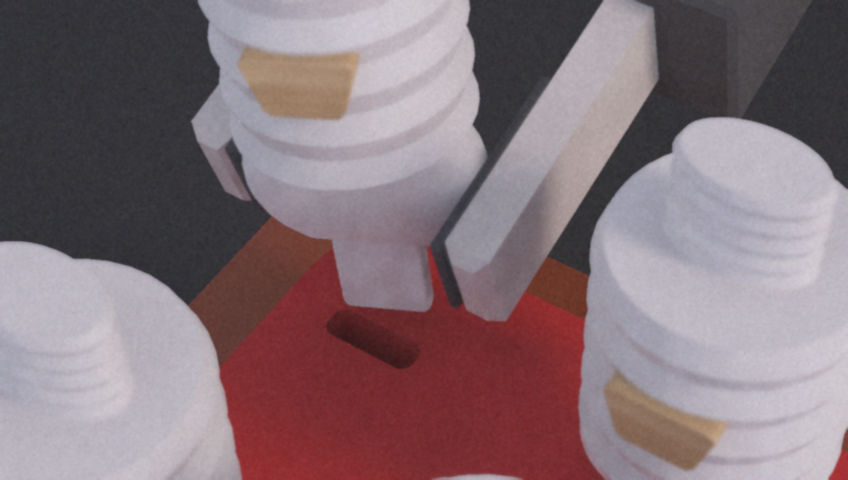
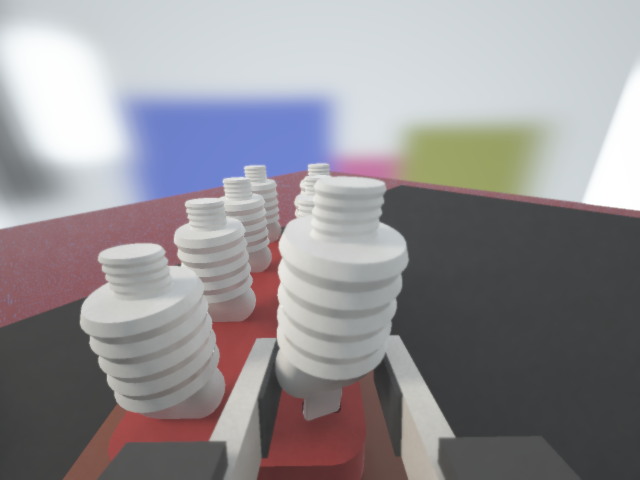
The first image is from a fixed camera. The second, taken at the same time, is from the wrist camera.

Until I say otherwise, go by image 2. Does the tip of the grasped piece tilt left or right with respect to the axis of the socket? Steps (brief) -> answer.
Tip at (321, 411)
50 mm back along its center line: (338, 283)
If it were straight, that would be at (316, 280)
The difference has a component of 21.7 px right
At about 3.97 px/mm, that's 21.7 / 3.97 = 5.5 mm
Its top leans asin(5.5 / 50) = 6° that way, so its tip points left
Answer: left
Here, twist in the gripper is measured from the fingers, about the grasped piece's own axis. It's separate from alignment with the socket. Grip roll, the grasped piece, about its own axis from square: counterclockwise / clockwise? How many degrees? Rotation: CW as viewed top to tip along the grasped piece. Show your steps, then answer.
Across its tip, its midline runs from (304, 416) to (337, 406)
Square in the fingers, that would run from (303, 410) to (338, 412)
So it's rolled about 21° counterclockwise
Answer: 21° counterclockwise
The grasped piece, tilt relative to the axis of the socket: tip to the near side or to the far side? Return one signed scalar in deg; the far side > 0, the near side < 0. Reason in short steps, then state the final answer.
If it were straight, the grasped piece would be seen about 34° from end-on
It's seen about 33° from end-on
Its top leans 34 - 33 = 1° to the near side, so its tip points to the far side
Answer: +1
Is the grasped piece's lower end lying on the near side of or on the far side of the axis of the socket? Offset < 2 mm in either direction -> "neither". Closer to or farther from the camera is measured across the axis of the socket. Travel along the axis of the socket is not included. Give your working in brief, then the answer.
Image 2: tip at (321, 411), socket at (321, 406)
Image 1: tip at (389, 300), socket at (373, 338)
Let g be the gap along the axis, d the offset away from image 2's camera, and s the offset to the right in image 2
s ≈ -0.1 mm
In image 2 it looks -1.4 mm out along the axis: 0.57 g + 0.82 d = -1.4
In image 1 it looks 4.9 mm out along the axis: 0.61 g - 0.64 d + 0.47 s = 4.9
Solving: g = 3.7 mm, d = -4.2 mm
Answer: near side
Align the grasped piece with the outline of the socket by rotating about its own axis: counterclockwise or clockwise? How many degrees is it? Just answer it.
21° clockwise
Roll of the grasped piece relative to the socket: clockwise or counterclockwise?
counterclockwise
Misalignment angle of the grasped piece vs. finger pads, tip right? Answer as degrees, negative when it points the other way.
-6
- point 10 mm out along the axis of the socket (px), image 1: (368, 291)
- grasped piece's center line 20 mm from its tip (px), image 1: (369, 191)
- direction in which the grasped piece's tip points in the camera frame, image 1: [0.11, 0.71, 0.70]
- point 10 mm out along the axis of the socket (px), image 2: (320, 386)
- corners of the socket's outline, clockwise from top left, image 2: (301, 400), (340, 399), (341, 412), (301, 413)
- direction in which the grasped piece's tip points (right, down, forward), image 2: [-0.08, 0.90, 0.42]
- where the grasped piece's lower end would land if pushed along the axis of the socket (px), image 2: (321, 418)
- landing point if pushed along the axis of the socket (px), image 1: (390, 317)
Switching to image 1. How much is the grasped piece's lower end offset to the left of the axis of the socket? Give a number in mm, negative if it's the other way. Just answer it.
-2.6
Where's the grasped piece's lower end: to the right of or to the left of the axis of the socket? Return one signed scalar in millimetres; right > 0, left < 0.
+2.6
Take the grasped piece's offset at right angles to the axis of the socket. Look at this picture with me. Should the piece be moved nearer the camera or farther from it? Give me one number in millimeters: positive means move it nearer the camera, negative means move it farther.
+3.4 mm
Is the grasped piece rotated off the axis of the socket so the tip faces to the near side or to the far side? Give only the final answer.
near side
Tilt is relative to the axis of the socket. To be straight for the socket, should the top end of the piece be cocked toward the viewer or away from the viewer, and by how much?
Toward the viewer, 5°
